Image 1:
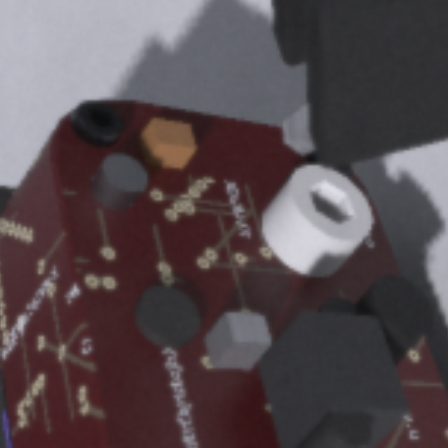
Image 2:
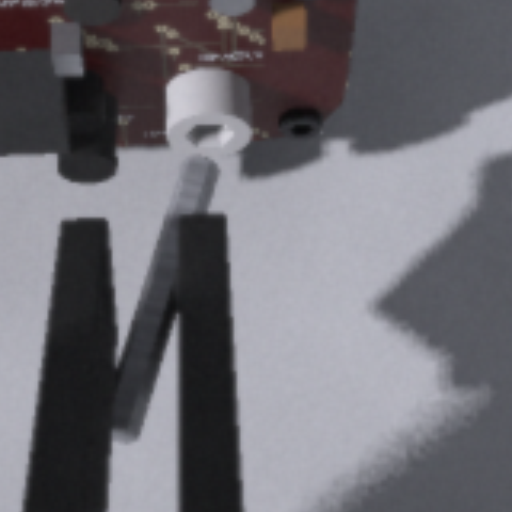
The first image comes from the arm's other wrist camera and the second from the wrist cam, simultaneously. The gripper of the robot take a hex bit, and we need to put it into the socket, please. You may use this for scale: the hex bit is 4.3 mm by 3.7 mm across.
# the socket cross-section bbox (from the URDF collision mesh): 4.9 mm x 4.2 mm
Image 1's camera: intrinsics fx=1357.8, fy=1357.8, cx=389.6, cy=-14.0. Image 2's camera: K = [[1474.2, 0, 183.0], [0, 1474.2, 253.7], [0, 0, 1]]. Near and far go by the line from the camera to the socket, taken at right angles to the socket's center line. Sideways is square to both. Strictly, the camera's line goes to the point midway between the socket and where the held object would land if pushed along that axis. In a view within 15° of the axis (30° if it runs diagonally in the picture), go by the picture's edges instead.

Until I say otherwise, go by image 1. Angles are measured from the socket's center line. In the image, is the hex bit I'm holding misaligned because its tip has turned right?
No
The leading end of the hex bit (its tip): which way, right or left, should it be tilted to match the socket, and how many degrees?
Right, 10°
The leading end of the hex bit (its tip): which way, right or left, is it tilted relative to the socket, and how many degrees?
Left, 10°
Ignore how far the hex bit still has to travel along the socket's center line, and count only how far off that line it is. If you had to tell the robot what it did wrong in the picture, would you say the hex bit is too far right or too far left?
I'd say it's too far left.
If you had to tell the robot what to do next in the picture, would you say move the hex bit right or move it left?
I'd say move it right.
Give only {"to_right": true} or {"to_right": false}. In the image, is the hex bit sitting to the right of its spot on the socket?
{"to_right": false}
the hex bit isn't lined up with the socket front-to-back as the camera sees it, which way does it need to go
back, away from the camera
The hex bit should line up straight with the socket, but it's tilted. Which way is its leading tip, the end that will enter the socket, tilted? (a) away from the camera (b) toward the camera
a
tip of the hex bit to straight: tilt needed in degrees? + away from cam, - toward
-14°
